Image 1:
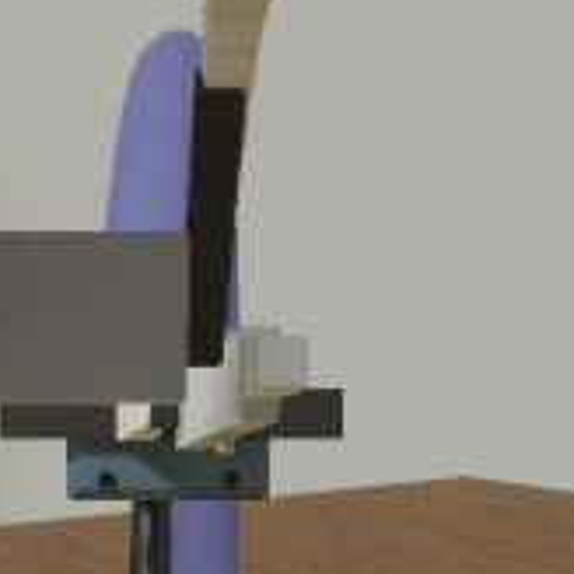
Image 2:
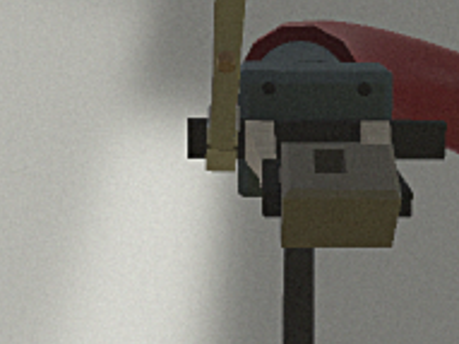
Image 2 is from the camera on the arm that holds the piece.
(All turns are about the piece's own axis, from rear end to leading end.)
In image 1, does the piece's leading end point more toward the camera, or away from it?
toward
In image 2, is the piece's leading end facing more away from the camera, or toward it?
away
